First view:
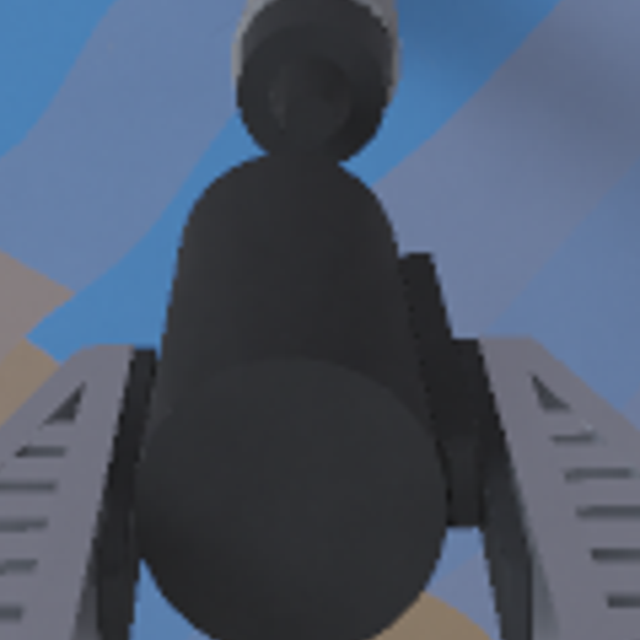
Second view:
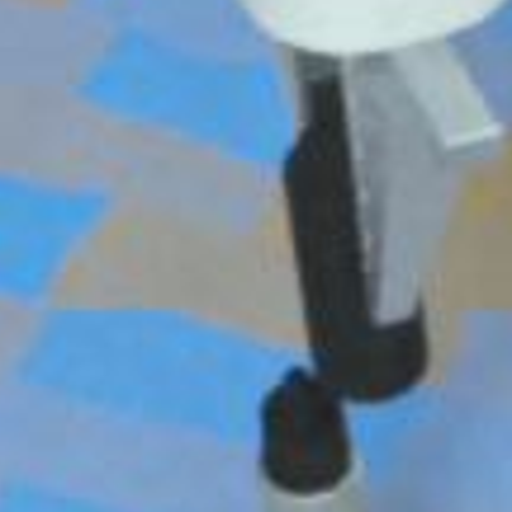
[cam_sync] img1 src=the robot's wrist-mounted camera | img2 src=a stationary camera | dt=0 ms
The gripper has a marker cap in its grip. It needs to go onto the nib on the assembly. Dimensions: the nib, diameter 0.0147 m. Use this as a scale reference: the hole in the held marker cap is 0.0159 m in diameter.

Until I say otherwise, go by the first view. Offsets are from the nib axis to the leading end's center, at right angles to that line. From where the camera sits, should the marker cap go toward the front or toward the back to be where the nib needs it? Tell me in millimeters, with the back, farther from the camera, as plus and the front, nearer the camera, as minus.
-12 mm
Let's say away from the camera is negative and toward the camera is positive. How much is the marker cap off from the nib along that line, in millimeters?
-12 mm
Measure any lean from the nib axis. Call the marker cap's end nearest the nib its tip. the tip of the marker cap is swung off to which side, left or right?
left
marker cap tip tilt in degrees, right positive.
-3
